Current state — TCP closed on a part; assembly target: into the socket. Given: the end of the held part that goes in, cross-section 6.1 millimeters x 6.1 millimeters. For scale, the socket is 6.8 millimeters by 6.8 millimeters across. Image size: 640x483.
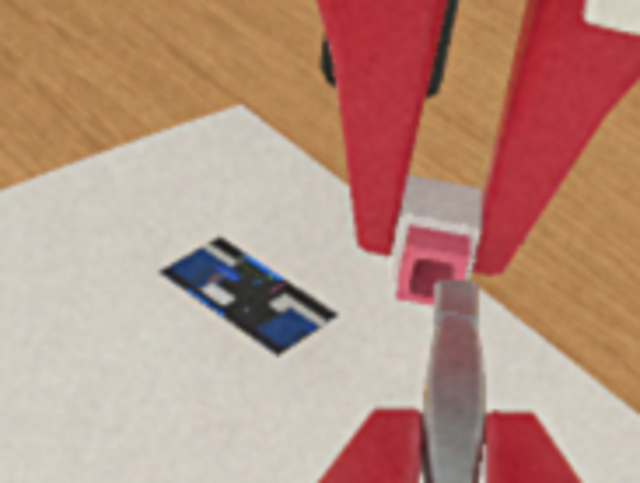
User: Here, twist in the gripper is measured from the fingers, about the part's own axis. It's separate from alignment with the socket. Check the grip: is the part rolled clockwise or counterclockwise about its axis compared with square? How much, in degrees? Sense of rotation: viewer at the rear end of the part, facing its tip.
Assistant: 2.5° clockwise
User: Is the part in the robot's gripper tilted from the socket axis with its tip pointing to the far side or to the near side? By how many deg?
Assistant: 0.0°
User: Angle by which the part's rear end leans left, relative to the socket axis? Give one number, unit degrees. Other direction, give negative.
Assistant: 0.0
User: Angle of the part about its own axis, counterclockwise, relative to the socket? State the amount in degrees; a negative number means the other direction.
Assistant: +8.1
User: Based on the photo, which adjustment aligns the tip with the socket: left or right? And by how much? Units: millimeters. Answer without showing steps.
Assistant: 3.8 mm left
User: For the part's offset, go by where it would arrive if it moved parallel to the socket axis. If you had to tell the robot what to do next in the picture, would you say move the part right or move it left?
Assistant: I'd say move it left.
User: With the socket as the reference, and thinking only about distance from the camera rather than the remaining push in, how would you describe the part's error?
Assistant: Closer to the camera than the target
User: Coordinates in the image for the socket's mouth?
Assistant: [431, 279]
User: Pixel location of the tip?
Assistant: [456, 298]
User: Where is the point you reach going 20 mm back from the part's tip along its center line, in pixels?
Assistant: [454, 376]
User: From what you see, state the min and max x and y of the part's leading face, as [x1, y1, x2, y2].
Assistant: [433, 277, 480, 318]
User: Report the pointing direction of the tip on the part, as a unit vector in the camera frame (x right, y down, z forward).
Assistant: [0.01, -0.59, 0.81]
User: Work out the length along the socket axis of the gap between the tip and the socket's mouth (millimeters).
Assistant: 19.8
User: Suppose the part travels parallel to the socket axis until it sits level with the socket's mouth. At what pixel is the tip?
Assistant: [458, 235]
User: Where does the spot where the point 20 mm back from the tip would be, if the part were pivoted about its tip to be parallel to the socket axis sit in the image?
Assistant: [454, 376]
